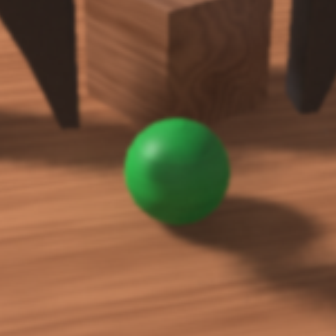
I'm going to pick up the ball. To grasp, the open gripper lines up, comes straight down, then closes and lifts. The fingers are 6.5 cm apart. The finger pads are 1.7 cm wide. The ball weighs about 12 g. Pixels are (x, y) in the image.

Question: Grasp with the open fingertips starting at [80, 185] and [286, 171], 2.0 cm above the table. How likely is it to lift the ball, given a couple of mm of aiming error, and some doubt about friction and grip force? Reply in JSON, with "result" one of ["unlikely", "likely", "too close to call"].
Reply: {"result": "likely"}
